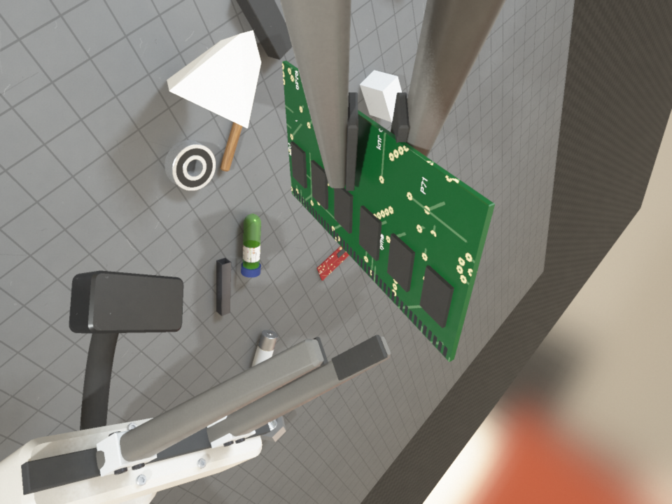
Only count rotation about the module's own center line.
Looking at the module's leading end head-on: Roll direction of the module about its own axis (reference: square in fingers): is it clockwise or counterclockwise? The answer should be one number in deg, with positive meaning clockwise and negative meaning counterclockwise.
30.9
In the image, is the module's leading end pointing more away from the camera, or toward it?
Away
